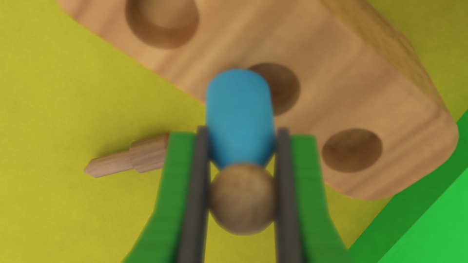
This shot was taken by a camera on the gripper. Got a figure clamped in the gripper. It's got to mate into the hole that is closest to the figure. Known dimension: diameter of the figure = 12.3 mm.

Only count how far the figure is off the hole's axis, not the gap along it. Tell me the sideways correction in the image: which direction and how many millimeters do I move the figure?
Right, 5.7 mm

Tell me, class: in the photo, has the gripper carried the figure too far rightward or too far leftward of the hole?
It has carried it too far leftward.

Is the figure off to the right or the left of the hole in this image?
The left

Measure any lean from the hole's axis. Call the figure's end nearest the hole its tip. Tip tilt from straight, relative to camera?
4° toward the camera.

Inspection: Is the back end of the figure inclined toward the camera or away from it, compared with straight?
The back end is inclined 4° away from the camera.

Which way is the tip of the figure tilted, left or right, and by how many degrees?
Left, 3 degrees

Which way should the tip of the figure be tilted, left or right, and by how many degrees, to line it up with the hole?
Right, 3 degrees
